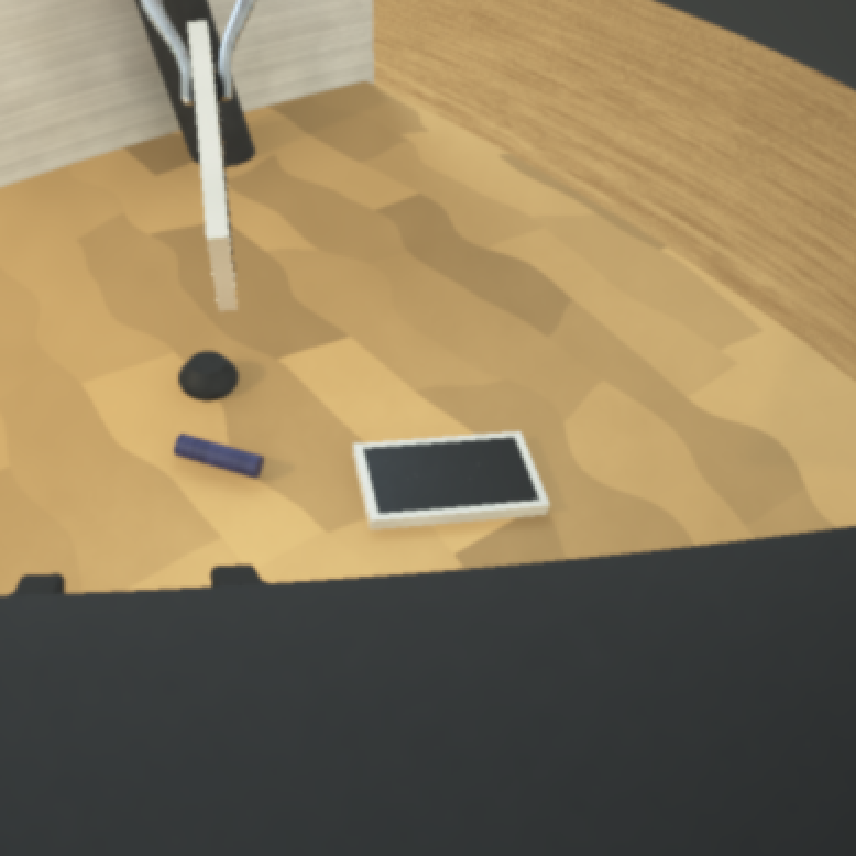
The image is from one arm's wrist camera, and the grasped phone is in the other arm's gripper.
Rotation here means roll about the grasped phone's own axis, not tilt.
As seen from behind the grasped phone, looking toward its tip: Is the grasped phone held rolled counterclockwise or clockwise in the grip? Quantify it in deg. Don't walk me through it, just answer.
5 deg counterclockwise
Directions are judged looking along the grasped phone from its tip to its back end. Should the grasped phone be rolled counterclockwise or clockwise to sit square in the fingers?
Counterclockwise
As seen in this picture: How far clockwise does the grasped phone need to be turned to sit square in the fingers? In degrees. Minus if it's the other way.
-5
